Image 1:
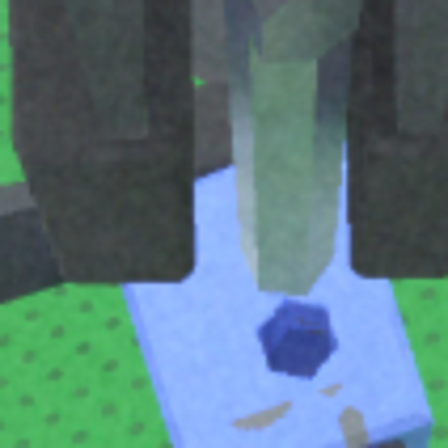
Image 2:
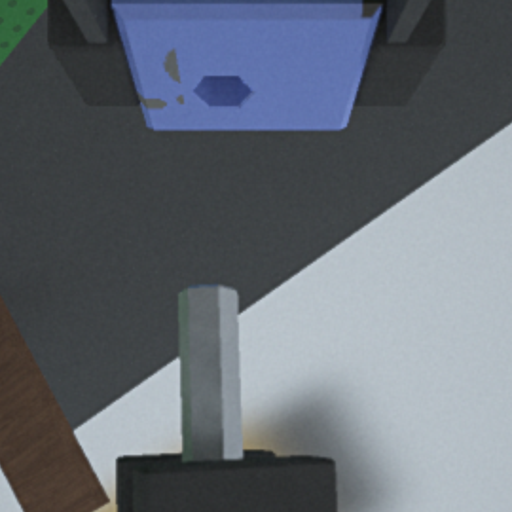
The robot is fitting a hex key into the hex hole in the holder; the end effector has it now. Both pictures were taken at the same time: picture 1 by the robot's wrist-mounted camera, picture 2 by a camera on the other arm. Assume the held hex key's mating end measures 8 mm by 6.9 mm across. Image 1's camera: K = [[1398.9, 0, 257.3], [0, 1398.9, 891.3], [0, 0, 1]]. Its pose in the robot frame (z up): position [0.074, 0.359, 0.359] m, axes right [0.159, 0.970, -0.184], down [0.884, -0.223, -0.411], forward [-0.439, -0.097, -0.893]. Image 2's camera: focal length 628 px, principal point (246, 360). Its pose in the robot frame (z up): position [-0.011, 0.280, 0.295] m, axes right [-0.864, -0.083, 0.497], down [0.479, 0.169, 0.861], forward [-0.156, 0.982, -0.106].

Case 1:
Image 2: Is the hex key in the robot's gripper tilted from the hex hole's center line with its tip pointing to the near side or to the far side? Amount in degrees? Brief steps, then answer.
If it were straight, the hex key would be seen about 74° from end-on
It's seen about 78° from end-on
Its tail end leans 78 - 74 = 4° to the far side, so its tip points to the near side
=> near side, 4 degrees
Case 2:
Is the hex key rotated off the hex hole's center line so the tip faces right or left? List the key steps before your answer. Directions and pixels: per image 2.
Tip at (207, 289)
20 mm back along its center line: (211, 440)
If it were straight, that would be at (205, 440)
The difference has a component of 6.0 px right
At about 7.76 px/mm, that's 6.0 / 7.76 = 0.8 mm
Its tail end leans asin(0.8 / 20) = 2° that way, so its tip points left
=> left
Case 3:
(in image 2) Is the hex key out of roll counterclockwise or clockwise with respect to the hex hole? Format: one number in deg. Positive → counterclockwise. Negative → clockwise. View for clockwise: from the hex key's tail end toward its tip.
+5
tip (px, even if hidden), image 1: (286, 255)
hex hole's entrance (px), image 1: (297, 339)
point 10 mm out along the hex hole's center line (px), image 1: (292, 307)
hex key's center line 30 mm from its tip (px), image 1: (289, 49)
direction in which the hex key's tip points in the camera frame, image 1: [0.01, -0.03, 1.00]
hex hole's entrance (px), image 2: (222, 93)
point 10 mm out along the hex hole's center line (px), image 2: (222, 159)
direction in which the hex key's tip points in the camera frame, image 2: [-0.03, -1.00, 0.09]
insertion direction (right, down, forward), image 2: [0.00, -0.99, 0.17]
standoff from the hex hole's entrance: 28.6 mm
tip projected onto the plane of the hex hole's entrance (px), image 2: (209, 93)
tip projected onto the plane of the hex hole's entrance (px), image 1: (303, 356)
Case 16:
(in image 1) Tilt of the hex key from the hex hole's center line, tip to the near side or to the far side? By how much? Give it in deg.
near side, 3 degrees
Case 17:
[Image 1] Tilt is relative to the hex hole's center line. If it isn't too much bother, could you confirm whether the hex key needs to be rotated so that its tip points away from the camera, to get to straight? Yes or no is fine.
Yes
